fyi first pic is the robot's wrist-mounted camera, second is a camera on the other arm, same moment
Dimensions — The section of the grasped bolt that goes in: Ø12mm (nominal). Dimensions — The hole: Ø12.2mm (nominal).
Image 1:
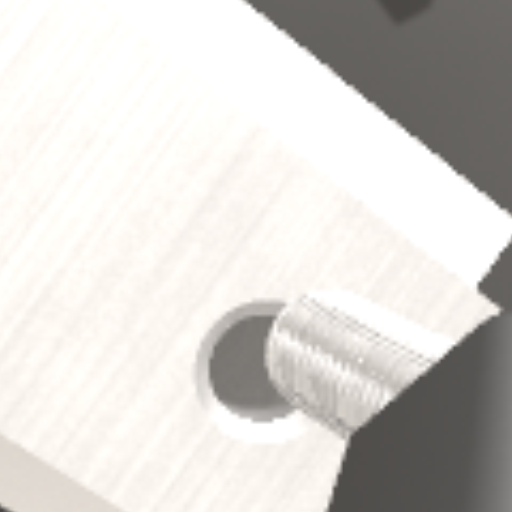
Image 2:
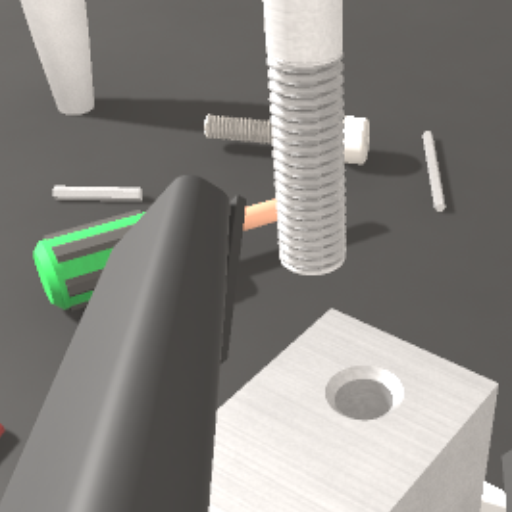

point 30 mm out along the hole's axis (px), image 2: (365, 275)
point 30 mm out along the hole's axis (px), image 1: (338, 433)
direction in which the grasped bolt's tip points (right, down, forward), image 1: [-0.45, -0.29, 0.85]
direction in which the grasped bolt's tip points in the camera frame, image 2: [-0.02, 0.75, 0.66]
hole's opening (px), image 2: (364, 392)
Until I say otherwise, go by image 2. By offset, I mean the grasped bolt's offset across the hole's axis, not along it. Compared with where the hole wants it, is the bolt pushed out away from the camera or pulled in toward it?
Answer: Pulled in
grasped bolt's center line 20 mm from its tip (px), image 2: (308, 154)
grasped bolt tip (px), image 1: (324, 350)
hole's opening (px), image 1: (267, 372)
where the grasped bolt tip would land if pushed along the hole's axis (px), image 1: (238, 287)
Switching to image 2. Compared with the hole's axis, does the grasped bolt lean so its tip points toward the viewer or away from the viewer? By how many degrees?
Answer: toward, 4°
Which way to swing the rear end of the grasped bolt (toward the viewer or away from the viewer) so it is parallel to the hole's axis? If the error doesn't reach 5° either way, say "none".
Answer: none
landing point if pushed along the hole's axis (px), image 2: (318, 403)
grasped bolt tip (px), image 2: (312, 258)
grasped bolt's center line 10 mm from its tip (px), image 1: (361, 371)
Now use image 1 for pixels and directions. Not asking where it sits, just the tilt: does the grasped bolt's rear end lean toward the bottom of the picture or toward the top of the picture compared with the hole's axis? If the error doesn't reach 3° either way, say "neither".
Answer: neither
